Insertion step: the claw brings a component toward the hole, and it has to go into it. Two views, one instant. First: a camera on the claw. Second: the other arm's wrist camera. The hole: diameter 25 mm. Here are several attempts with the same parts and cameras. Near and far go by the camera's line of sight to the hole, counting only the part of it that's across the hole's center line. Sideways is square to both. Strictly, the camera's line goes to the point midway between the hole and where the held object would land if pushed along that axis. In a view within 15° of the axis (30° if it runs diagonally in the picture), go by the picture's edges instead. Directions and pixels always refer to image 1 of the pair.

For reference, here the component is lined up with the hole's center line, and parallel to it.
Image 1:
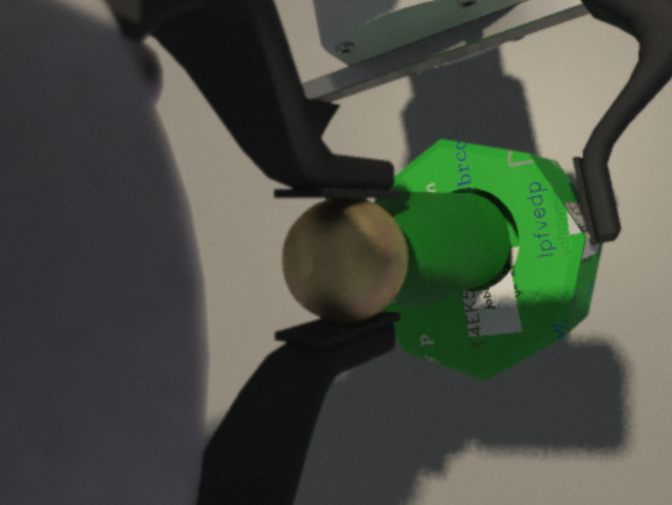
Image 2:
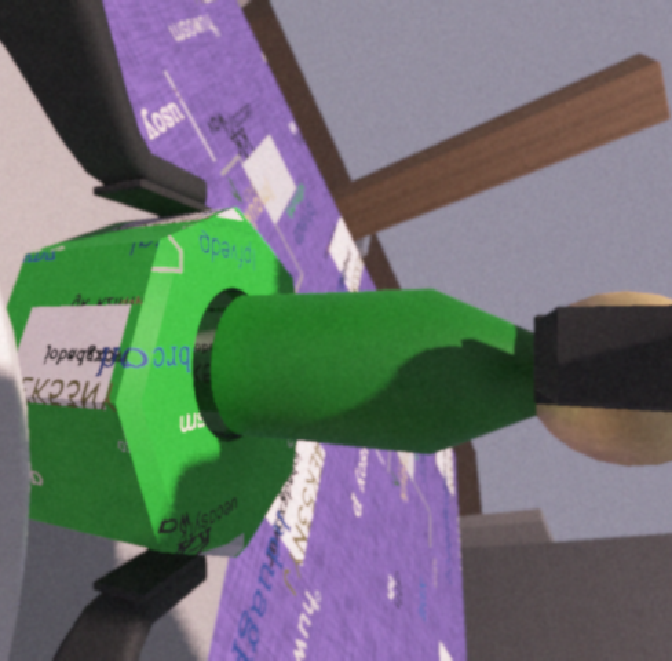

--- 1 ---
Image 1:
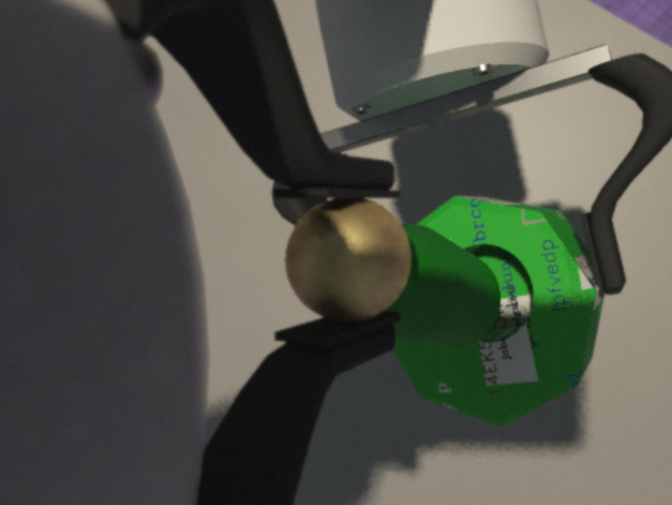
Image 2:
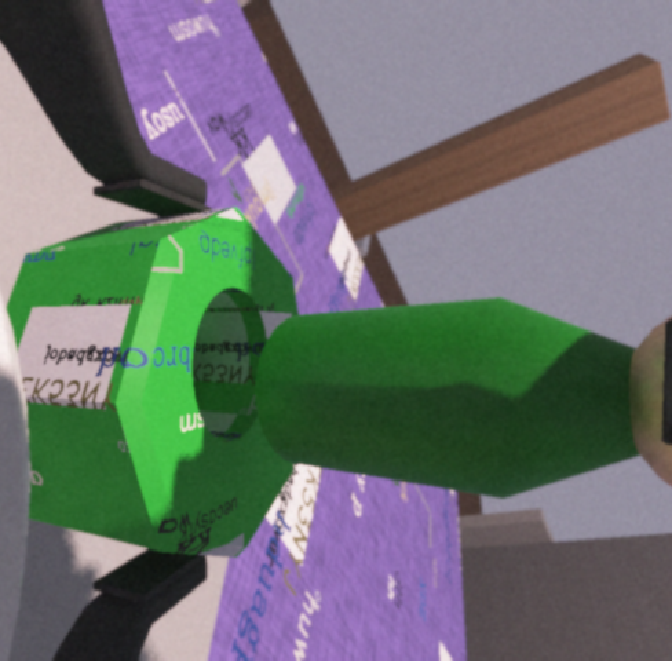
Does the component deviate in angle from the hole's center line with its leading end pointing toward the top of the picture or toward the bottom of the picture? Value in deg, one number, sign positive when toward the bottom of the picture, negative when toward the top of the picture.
15

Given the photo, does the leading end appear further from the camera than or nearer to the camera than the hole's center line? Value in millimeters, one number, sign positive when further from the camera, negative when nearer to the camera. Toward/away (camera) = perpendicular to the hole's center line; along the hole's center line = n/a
3.0

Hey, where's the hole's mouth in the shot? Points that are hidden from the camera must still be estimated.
[484, 292]
